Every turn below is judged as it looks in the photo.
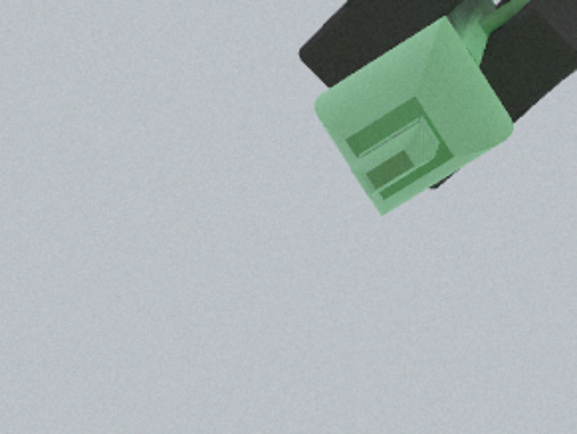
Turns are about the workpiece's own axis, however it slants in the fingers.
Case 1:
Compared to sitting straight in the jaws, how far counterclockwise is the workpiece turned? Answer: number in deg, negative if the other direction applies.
-12
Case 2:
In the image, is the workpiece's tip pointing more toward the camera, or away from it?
Toward
